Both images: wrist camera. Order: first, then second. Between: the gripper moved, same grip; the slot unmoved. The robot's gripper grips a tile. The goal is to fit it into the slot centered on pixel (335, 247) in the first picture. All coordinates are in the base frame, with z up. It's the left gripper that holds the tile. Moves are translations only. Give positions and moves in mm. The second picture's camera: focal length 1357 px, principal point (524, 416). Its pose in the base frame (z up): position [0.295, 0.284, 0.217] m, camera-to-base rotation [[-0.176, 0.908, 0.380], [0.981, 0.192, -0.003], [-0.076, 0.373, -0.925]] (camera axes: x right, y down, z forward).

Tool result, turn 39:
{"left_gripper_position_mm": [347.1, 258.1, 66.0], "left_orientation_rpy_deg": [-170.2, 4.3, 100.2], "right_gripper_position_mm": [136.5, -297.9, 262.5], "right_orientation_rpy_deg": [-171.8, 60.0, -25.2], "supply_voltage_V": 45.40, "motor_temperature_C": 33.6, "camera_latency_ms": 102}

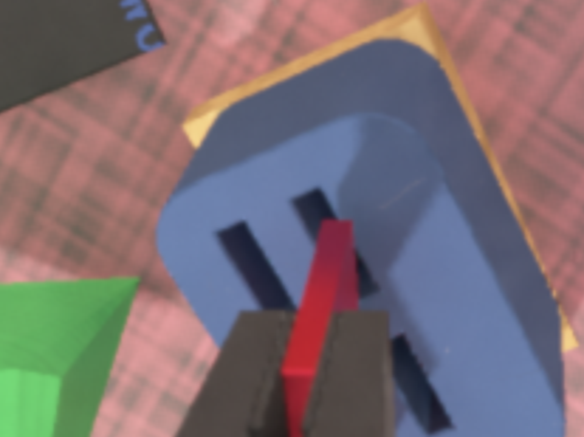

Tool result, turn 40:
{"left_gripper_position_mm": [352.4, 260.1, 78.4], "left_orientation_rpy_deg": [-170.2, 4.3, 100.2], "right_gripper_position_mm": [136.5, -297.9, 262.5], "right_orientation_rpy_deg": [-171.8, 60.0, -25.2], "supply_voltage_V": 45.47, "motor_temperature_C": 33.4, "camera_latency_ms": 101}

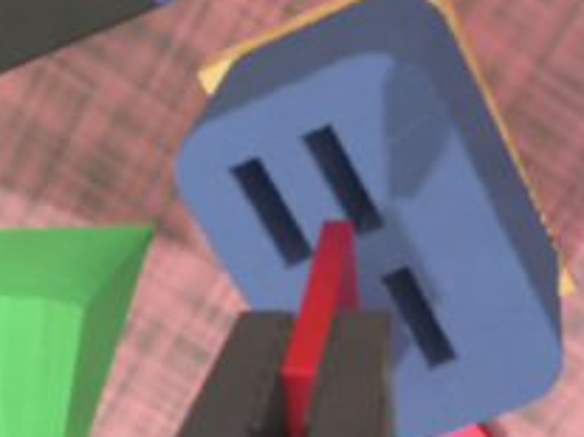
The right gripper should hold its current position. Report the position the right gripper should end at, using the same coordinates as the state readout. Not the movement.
[136.5, -297.9, 262.5]

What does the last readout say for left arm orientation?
[-170.2, 4.3, 100.2]
